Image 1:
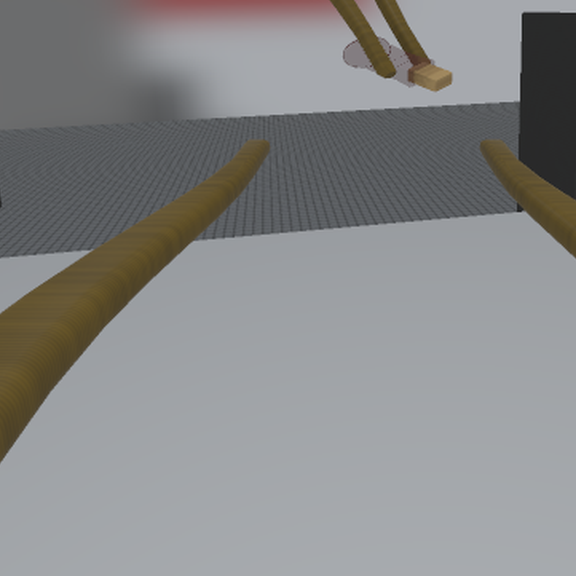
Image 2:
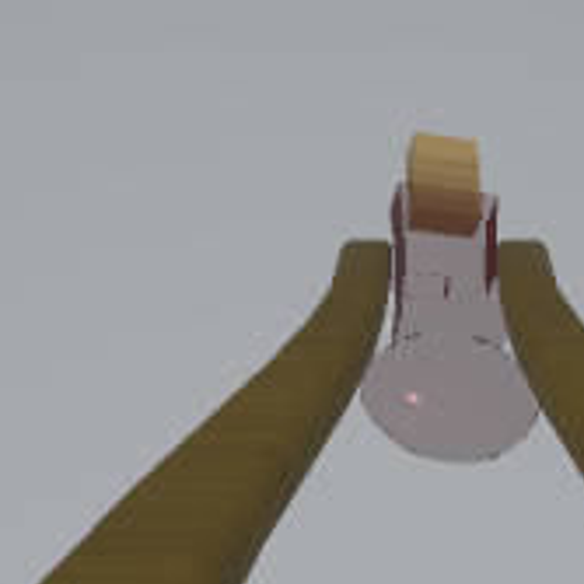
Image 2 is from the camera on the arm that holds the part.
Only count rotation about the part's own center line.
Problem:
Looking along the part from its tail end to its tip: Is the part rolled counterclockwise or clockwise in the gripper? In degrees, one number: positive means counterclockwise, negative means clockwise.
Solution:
-14
